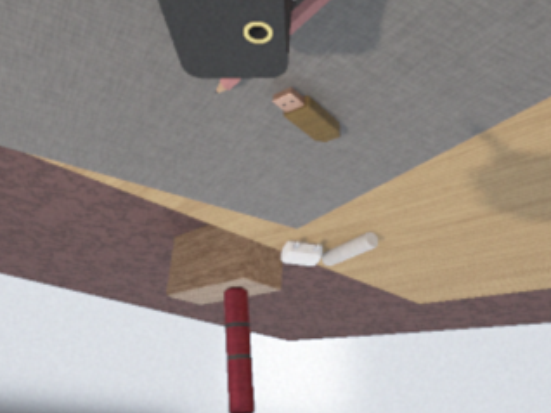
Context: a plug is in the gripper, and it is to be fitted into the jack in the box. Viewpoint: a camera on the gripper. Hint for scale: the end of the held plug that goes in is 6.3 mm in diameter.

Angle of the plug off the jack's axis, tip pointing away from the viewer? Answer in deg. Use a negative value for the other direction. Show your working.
If it were straight, the plug would be seen about 76° from end-on
It's seen about 76° from end-on
Its tail end leans 76 - 76 = 0°
Answer: 0
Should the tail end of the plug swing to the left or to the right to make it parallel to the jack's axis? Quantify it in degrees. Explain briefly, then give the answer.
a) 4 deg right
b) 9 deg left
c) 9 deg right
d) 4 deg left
Tip at [235, 288]
20 mm back along its center line: [239, 371]
If it were straight, that would be at [227, 370]
The difference has a component of 12.5 px to the right
At about 4.23 px/mm, that's 12.5 / 4.23 = 3.0 mm
Its tail end leans asin(3.0 / 20) = 9° that way, so its tip points to the left
Answer: b
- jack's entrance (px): [258, 32]
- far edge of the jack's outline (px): [257, 40]
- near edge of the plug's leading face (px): [235, 286]
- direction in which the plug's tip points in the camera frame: [-0.06, -0.92, 0.38]
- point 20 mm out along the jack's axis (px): [252, 85]
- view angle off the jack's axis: 47 deg
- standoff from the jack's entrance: 82.0 mm
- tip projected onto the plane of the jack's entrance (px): [260, 33]
